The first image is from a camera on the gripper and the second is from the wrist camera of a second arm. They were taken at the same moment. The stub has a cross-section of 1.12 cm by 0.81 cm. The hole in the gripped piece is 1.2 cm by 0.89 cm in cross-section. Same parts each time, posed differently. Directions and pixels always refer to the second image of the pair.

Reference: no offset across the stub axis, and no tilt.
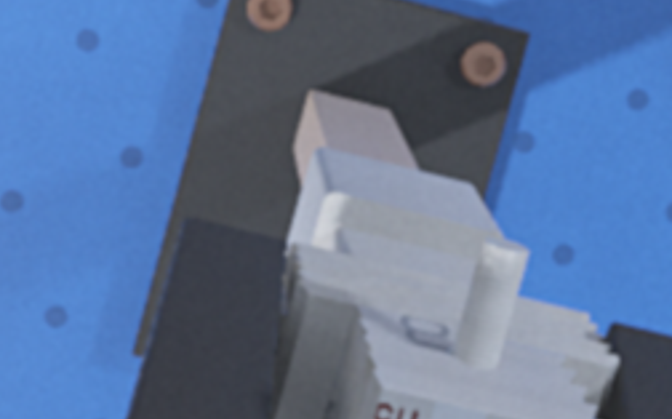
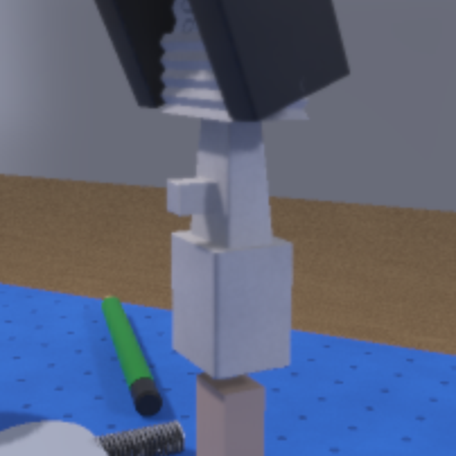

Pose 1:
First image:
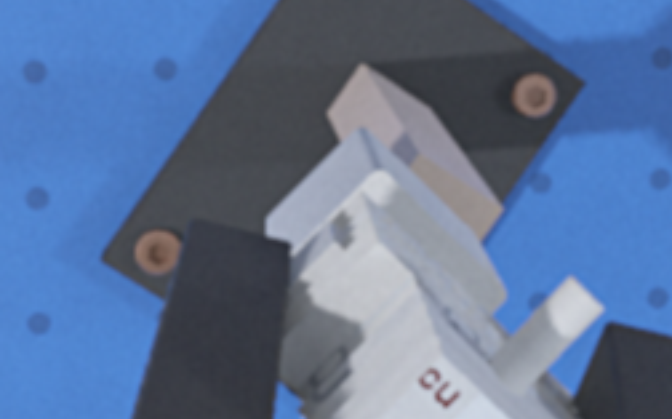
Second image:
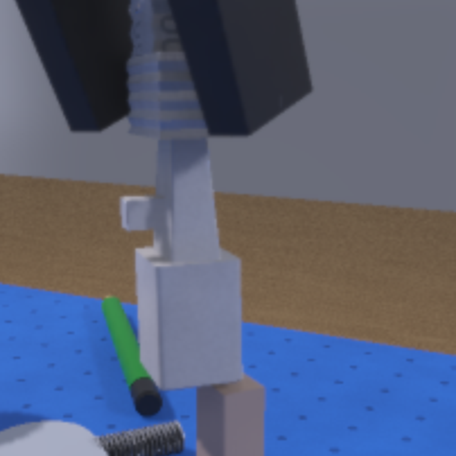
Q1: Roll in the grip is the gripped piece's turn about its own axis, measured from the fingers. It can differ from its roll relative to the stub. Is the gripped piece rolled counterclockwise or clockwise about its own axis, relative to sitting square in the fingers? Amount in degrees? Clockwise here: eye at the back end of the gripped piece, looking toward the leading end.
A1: 30° clockwise

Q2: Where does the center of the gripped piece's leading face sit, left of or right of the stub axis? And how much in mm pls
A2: 7.3 mm left

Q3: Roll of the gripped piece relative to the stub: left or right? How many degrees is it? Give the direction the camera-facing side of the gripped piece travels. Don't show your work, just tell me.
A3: 10° left

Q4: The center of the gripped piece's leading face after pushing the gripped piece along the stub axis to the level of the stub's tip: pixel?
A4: (189, 375)

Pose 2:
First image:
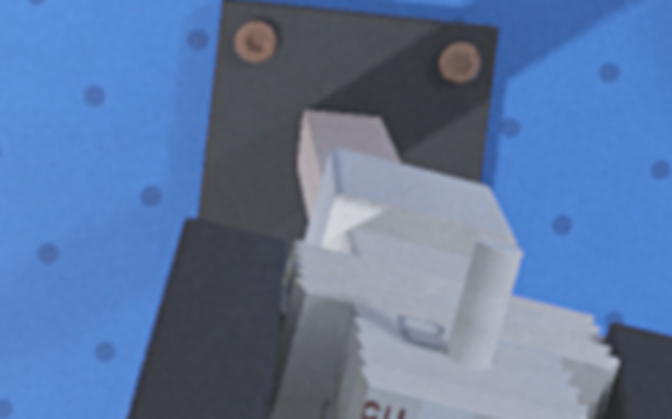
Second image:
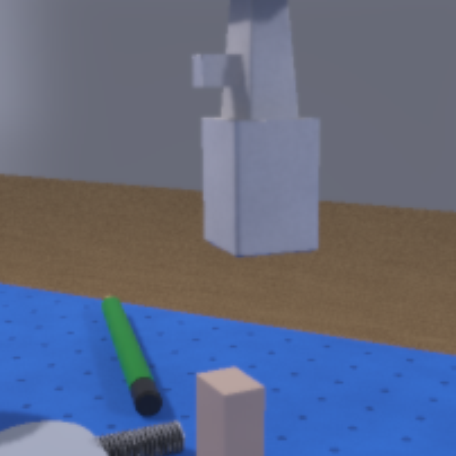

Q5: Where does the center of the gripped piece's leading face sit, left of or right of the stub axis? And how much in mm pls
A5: 5.0 mm right

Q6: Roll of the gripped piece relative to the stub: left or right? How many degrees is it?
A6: 9° left

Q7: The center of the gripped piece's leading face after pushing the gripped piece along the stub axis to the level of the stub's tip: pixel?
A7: (257, 375)
